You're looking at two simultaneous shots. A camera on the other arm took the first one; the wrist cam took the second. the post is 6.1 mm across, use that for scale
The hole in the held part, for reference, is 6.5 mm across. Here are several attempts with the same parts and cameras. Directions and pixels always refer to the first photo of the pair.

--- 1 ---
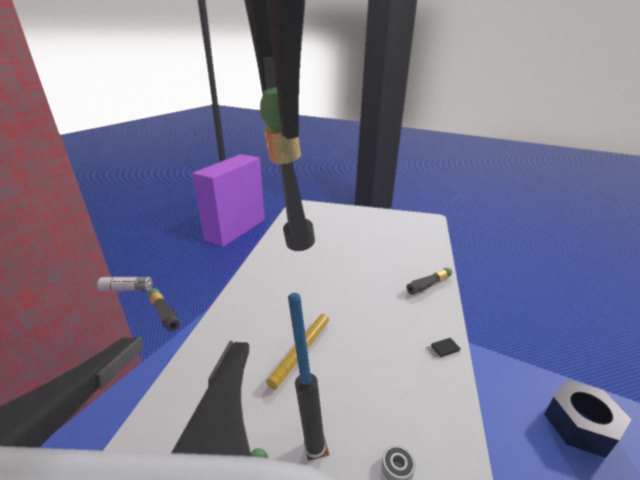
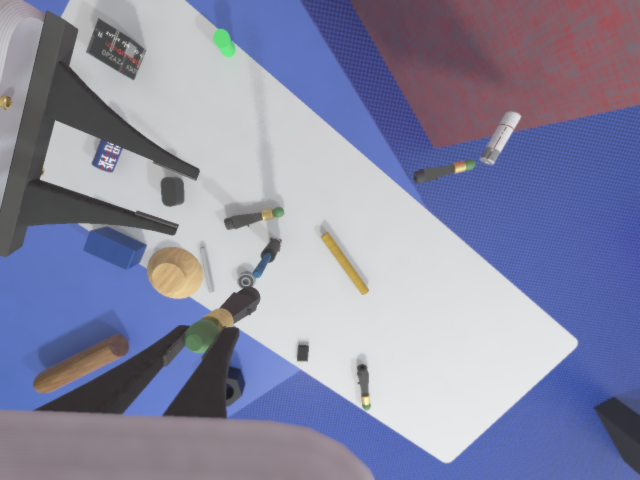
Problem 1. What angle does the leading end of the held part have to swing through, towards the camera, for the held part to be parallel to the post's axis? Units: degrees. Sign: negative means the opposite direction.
8

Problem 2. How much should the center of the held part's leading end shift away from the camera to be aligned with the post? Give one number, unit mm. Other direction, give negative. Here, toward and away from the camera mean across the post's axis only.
-1.8

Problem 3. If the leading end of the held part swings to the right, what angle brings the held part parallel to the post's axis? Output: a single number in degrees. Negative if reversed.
-3

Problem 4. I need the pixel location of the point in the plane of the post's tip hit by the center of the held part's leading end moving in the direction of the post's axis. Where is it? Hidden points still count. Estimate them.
[306, 290]

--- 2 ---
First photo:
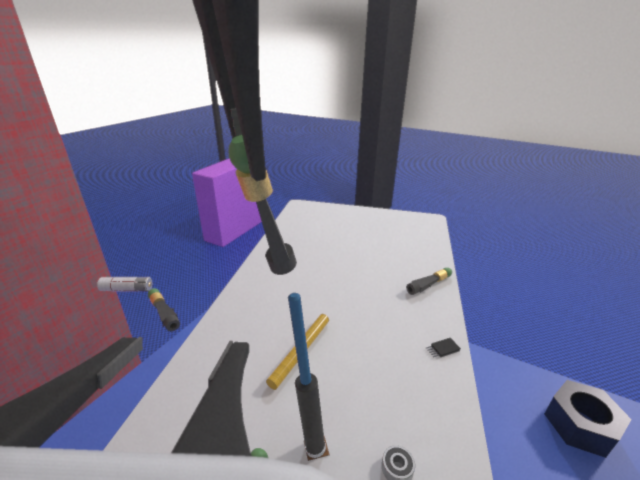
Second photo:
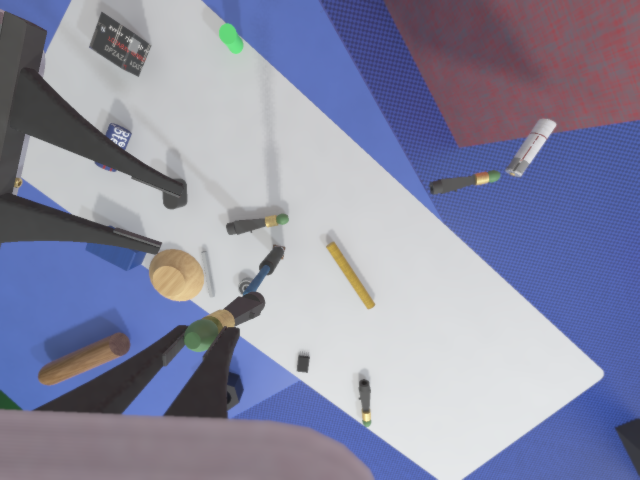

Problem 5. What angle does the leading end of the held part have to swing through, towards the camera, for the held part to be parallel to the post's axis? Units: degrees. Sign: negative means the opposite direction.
9

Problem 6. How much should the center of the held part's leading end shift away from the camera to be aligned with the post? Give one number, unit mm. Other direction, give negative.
-6.8

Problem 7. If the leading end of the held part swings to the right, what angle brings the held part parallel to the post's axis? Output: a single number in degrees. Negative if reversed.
-7

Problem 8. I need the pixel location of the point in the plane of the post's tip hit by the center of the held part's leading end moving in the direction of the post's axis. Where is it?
[286, 286]

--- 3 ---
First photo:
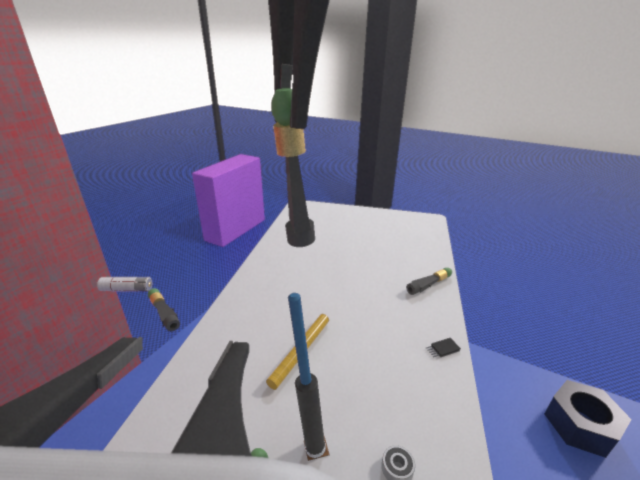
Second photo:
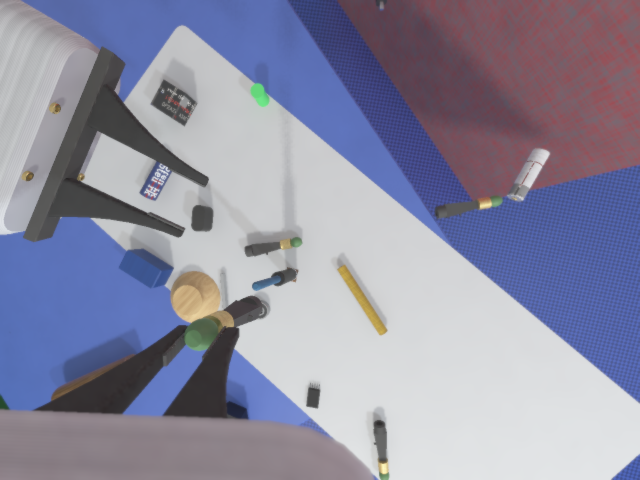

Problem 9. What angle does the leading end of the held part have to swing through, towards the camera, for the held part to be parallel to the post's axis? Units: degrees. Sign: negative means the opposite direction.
0

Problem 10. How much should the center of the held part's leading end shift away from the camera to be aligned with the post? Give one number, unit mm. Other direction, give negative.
-8.0

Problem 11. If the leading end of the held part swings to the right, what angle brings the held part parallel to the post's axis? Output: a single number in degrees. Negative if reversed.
0

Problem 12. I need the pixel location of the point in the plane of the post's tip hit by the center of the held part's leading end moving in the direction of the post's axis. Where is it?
[306, 282]
